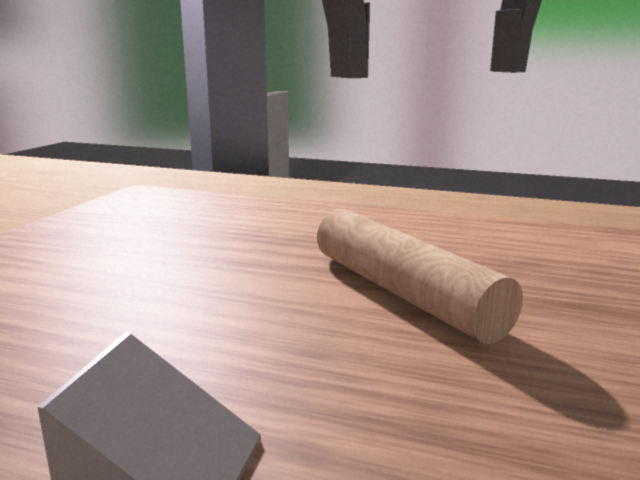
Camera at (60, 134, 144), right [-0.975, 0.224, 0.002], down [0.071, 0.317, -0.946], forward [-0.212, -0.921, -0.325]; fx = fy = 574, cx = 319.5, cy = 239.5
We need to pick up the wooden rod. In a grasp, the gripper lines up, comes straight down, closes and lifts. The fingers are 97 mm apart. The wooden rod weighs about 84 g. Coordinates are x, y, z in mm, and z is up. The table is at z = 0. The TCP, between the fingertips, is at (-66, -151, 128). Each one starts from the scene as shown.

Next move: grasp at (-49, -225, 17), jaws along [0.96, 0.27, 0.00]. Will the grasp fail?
No

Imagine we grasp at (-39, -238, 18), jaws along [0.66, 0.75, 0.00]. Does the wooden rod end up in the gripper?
No

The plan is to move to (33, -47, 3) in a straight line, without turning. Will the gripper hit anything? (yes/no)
yes

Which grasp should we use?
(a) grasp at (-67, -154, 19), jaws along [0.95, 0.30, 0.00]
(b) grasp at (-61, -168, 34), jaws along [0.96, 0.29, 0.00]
(a)

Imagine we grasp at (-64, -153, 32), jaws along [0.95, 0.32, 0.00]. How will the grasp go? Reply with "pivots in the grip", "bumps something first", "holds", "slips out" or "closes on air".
slips out

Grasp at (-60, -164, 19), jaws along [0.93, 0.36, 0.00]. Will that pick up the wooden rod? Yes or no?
Yes

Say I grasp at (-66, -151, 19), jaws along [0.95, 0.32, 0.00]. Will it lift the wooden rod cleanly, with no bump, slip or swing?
Yes

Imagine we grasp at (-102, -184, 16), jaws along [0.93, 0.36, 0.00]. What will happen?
A finger hits the wooden rod on the way in.

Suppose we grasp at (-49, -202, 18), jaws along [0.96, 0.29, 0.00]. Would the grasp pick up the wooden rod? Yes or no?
Yes

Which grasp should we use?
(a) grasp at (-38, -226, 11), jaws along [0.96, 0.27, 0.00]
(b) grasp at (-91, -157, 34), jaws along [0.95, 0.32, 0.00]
(a)
